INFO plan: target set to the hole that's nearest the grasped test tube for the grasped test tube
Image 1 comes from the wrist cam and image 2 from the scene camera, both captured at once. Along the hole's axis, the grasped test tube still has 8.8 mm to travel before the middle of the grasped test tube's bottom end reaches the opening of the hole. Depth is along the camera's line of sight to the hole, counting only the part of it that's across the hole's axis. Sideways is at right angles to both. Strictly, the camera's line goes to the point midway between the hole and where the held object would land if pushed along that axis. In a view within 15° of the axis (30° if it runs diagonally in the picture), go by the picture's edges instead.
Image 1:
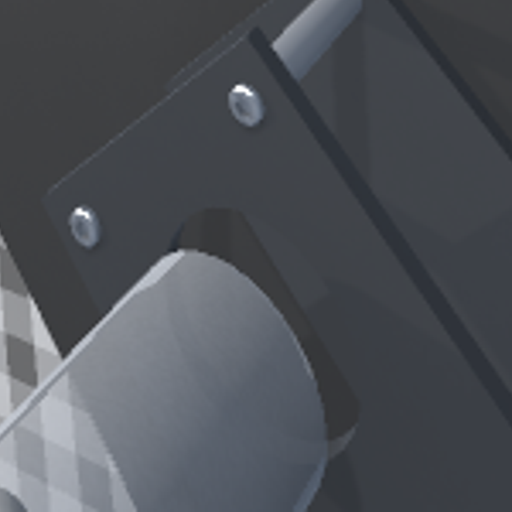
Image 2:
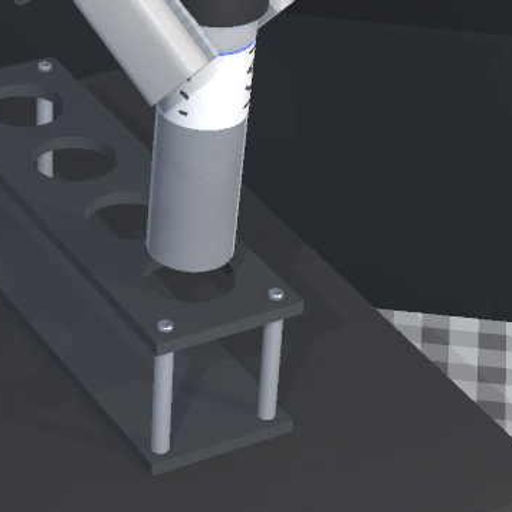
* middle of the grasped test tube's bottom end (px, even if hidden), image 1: [230, 371]
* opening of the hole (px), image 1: [256, 330]
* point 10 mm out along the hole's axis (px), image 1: [224, 380]
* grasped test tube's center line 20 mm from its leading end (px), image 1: [146, 482]
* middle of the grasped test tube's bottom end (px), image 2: [189, 249]
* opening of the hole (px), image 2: [189, 276]
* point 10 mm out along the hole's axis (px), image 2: [191, 245]
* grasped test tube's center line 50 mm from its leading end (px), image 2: [204, 86]
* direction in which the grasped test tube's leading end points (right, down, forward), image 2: [-0.09, 0.78, 0.62]
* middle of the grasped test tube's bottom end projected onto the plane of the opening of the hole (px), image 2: [188, 276]
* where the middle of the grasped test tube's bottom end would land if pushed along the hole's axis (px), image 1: [258, 327]
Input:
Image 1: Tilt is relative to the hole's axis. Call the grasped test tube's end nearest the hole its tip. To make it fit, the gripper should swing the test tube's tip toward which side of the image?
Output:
Left
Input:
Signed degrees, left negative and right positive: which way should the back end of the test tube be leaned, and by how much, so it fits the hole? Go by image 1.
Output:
+2°
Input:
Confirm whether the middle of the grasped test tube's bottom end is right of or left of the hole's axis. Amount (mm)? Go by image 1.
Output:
0.0 mm
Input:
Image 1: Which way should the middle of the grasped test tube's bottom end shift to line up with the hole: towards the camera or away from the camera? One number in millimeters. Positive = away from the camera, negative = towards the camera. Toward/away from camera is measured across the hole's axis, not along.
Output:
0.5
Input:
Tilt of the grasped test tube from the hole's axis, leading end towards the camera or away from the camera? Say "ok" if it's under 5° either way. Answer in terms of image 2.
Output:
ok
